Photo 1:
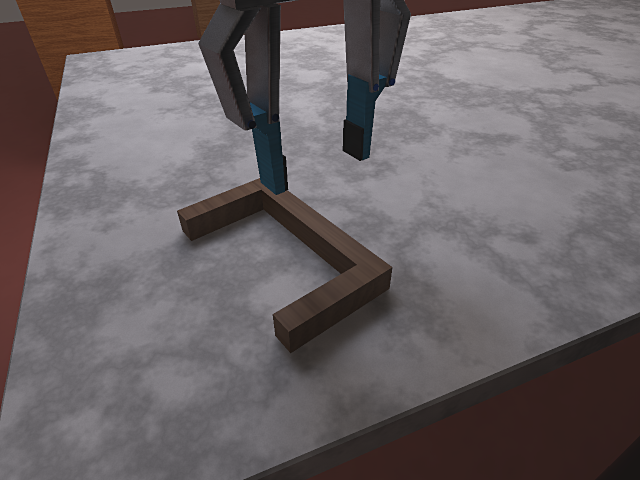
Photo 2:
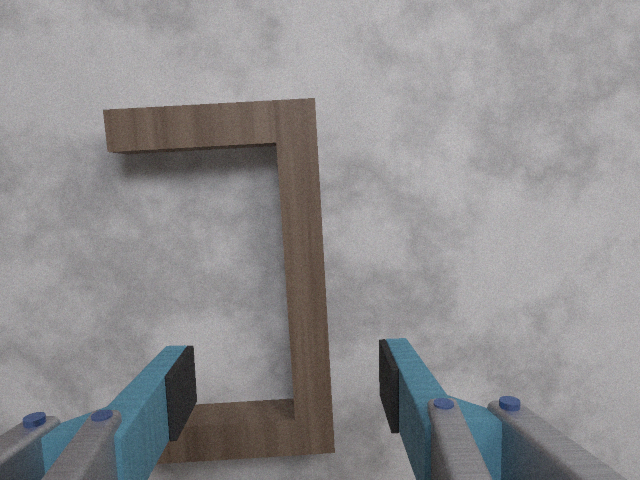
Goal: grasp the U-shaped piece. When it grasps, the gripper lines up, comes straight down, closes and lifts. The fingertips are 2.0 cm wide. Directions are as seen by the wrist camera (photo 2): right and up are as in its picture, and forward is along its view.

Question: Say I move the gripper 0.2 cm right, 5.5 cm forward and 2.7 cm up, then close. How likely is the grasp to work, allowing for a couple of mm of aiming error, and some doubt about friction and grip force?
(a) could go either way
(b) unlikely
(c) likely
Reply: a
